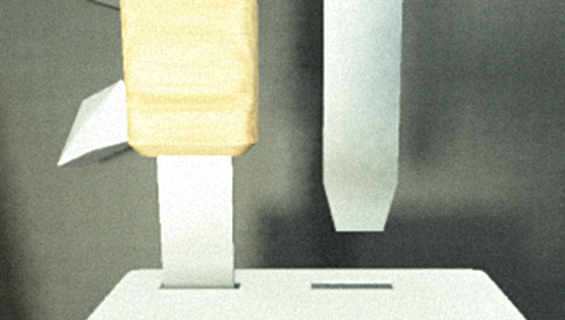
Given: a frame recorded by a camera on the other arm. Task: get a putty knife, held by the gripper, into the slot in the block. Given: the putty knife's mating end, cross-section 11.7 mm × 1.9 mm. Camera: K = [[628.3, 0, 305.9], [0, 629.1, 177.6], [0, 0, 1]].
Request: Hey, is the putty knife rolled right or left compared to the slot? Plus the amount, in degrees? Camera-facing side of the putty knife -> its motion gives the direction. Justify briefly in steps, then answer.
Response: Across its tip, its midline runs from (336, 230) to (382, 230)
Matched to the slot, that would run from (336, 230) to (382, 230)
So it's rolled about 0°
So: 0 deg
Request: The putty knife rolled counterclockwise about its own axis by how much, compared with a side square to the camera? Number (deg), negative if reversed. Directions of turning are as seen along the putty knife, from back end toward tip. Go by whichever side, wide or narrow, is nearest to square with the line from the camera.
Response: 5
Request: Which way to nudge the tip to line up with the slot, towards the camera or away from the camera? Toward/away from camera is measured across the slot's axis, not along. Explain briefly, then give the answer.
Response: Tip at (359, 230), slot at (351, 284)
Gap along the axis ≈ 10.0 mm
Pushed straight in, it lands at (358, 289)
Its miss has a component of 4.6 px towards the camera
Scale that way ≈ 2.08 px/mm
Offset = 4.6 / 2.08 = 2.2 mm
So: away
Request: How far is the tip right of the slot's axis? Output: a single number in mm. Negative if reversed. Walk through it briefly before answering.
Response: Tip at (359, 230), slot at (351, 284)
Gap along the axis ≈ 10.0 mm
Pushed straight in, it lands at (358, 289)
Its miss has a component of 6.6 px right
Scale that way ≈ 6.02 px/mm
Offset = 6.6 / 6.02 = 1.1 mm
So: 1.1
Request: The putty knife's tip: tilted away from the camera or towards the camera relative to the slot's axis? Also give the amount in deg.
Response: 0 deg
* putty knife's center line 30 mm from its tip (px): (362, 40)
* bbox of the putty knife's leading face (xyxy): [336, 229, 382, 231]
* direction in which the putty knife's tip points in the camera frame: [0.00, 0.98, 0.18]
